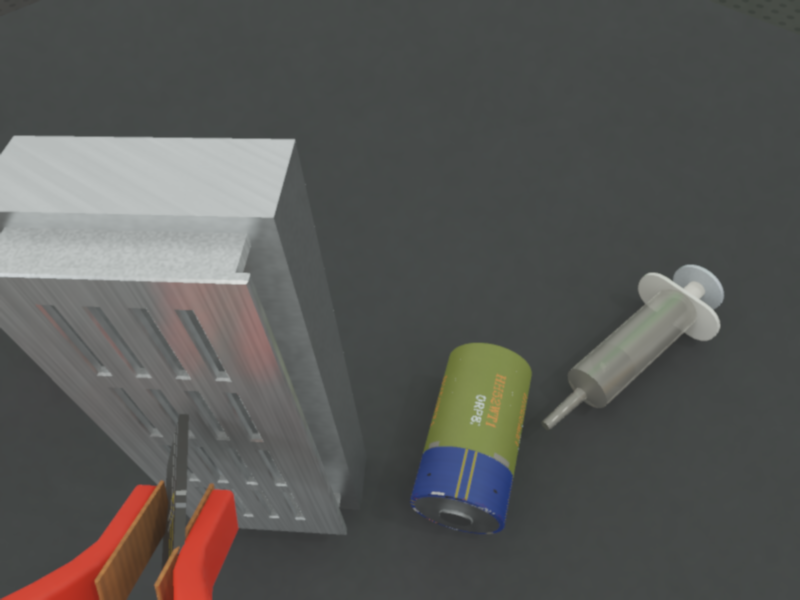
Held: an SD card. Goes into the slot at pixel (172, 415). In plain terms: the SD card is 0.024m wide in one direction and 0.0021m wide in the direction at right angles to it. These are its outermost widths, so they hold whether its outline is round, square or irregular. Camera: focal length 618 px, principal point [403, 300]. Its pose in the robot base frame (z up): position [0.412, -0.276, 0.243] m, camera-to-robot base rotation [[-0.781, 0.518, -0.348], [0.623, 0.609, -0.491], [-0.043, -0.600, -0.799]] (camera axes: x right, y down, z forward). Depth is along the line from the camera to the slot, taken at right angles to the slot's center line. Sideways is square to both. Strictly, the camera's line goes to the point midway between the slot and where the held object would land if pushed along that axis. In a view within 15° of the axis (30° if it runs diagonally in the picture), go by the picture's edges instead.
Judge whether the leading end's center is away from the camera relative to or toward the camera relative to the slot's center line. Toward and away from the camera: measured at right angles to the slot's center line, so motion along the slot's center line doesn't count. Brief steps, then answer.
Leading end at [177, 440], slot at [172, 415]
Gap along the axis ≈ 3.5 mm
Pushed straight in, it lands at [181, 427]
Its miss has a component of 9.5 px away from the camera
Scale that way ≈ 1.66 px/mm
Offset = 9.5 / 1.66 = 5.7 mm
=> away
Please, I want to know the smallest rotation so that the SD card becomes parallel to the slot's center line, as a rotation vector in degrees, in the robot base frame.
[-2, 2, -16]
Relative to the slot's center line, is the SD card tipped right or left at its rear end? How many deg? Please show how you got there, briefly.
Leading end at [177, 440]
20 mm back along its center line: [173, 521]
If it were straight, that would be at [151, 525]
The difference has a component of 20.6 px right
At about 4.73 px/mm, that's 20.6 / 4.73 = 4.4 mm
Its rear end leans asin(4.4 / 20) = 13° that way, so its leading end points left
=> right, 13°
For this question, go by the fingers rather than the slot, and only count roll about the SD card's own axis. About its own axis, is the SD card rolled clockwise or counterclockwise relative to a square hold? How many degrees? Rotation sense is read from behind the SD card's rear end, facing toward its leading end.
clockwise, 24°
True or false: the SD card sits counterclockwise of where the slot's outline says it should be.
False.
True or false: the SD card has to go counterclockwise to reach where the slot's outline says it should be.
True.
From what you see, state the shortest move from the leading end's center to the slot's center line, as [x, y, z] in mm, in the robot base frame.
[0.0, 0.0, 6.4]
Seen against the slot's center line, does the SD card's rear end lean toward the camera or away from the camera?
toward
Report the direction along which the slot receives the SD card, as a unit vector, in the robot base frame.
[-0.68, -0.73, 0.00]
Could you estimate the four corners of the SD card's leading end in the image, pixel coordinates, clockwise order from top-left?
[179, 413], [188, 413], [175, 465], [166, 465]
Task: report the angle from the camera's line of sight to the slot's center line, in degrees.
67°
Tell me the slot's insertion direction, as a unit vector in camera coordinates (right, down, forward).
[0.07, -0.80, 0.60]
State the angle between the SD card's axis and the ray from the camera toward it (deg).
60°
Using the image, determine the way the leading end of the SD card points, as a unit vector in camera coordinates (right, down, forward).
[-0.20, -0.74, 0.64]
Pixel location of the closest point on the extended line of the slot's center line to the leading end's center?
[168, 429]
